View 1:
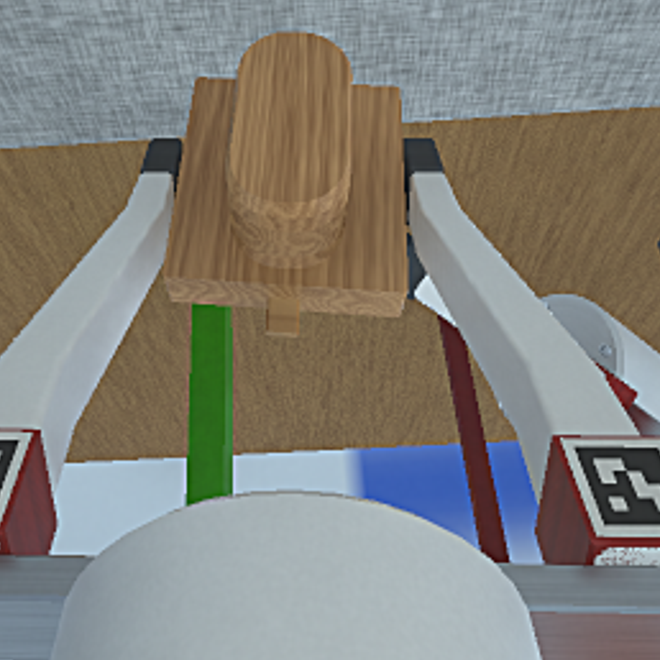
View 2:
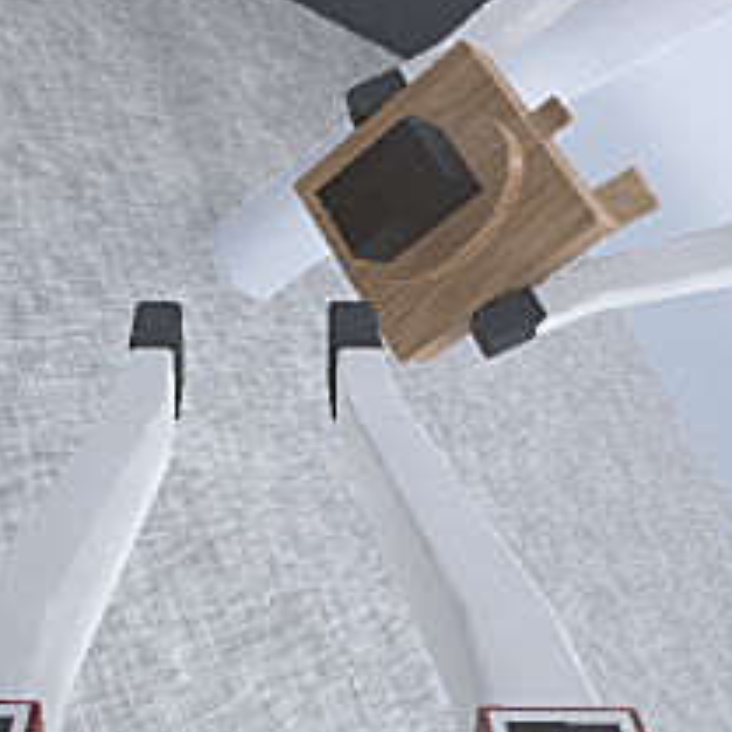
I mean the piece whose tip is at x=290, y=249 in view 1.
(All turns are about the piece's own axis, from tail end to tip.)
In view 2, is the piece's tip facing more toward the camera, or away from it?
toward
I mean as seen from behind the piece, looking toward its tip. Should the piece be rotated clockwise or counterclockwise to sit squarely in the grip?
counterclockwise
